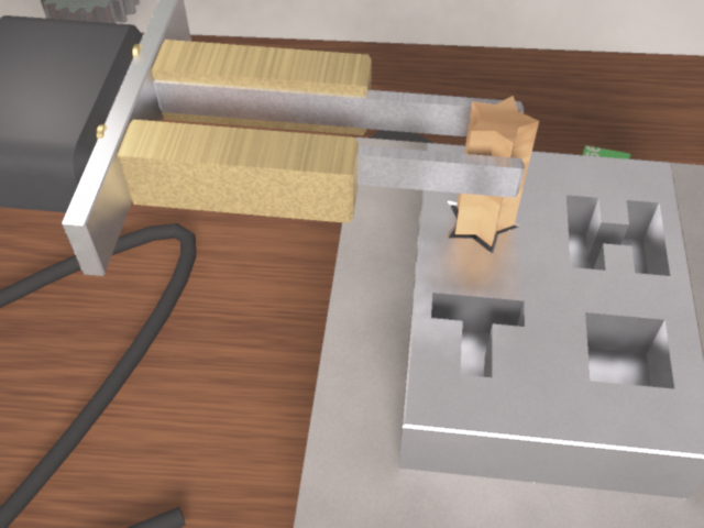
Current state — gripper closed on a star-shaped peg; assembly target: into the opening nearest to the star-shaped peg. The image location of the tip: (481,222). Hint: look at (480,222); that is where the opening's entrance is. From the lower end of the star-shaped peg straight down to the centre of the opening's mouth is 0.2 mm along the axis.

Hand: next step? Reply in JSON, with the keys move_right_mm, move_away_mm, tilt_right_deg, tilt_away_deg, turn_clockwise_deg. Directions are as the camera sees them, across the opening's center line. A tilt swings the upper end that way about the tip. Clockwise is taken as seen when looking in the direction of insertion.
{"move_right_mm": -0.5, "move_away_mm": -0.1, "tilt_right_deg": 0, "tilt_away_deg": 0, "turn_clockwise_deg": 0}
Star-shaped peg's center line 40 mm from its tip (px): (500,125)
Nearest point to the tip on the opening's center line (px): (480,221)
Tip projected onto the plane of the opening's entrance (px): (481,222)
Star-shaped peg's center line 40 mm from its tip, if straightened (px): (500,125)
